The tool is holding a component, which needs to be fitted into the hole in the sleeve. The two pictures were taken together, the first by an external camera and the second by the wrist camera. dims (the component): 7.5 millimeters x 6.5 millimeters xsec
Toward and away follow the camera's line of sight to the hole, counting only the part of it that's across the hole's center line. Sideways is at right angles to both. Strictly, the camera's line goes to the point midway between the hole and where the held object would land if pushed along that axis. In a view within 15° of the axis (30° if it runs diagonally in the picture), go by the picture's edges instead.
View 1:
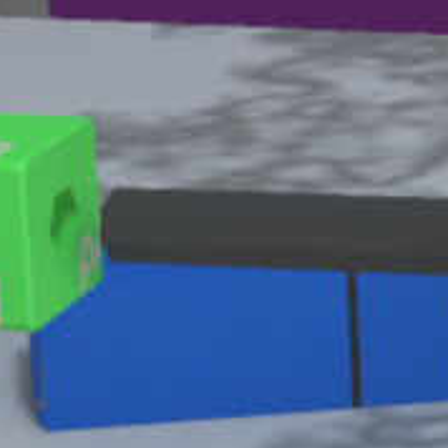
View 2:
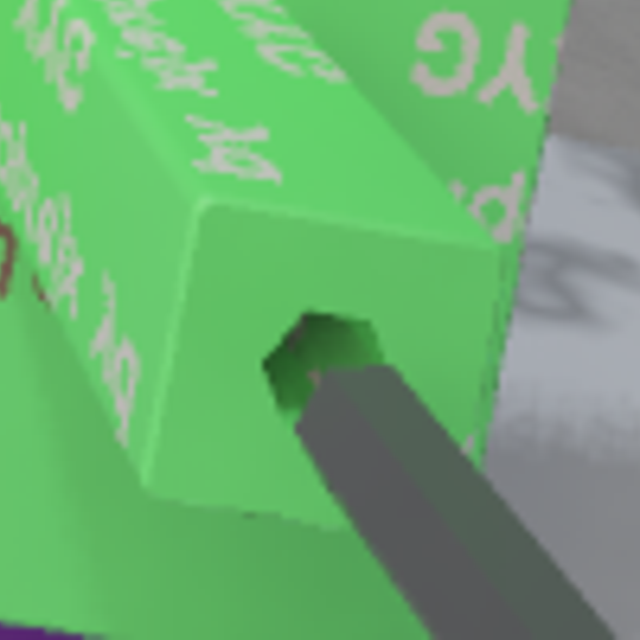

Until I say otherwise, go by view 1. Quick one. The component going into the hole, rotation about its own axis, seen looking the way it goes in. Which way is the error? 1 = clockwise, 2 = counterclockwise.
2
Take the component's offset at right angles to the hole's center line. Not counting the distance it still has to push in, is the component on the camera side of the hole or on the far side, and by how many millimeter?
On the camera side, 1 mm.
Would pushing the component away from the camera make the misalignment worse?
No
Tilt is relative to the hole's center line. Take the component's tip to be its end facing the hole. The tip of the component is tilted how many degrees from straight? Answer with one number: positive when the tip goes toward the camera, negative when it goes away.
+3.0°
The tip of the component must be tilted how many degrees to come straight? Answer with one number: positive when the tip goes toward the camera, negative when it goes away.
-3.0°
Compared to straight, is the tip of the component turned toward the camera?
Yes
